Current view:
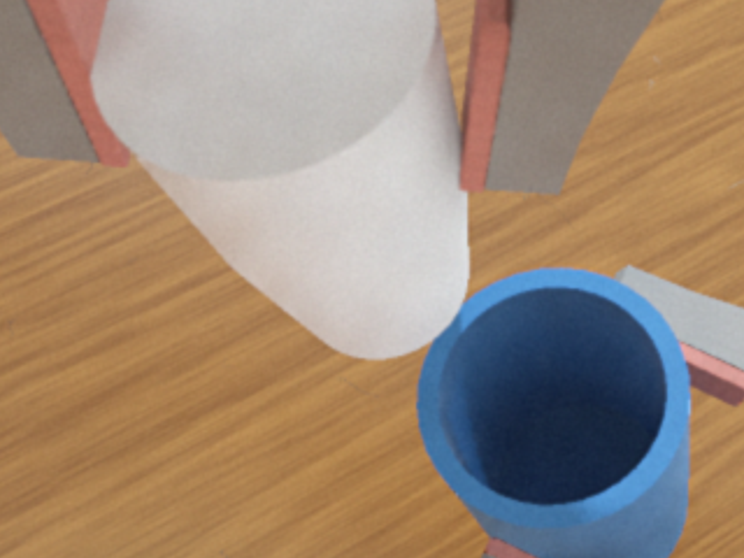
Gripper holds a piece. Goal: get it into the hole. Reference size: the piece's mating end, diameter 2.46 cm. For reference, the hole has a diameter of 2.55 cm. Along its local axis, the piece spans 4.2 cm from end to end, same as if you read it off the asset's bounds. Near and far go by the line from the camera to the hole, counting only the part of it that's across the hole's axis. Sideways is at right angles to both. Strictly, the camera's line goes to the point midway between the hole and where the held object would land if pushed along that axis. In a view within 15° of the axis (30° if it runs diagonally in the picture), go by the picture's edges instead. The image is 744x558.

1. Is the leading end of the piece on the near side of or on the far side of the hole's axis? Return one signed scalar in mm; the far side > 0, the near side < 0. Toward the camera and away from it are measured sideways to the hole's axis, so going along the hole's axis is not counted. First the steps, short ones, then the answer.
Tip at (382, 279), hole at (550, 391)
Gap along the axis ≈ 8.1 mm
Pushed straight in, it lands at (401, 309)
Its miss has a component of 139.2 px to the far side
Scale that way ≈ 7.98 px/mm
Offset = 139.2 / 7.98 = 17.4 mm
Final answer: 17.4

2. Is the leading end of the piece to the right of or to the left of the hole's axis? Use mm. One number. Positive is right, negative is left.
-11.2

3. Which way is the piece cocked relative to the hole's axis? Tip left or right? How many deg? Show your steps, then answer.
Tip at (382, 279)
30 mm back along its center line: (307, 123)
If it were straight, that would be at (290, 124)
The difference has a component of 15.8 px right
At about 11.91 px/mm, that's 15.8 / 11.91 = 1.3 mm
Its back end leans asin(1.3 / 30) = 2° that way, so its tip points left
Final answer: left, 2°

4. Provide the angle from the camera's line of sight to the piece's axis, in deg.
29°
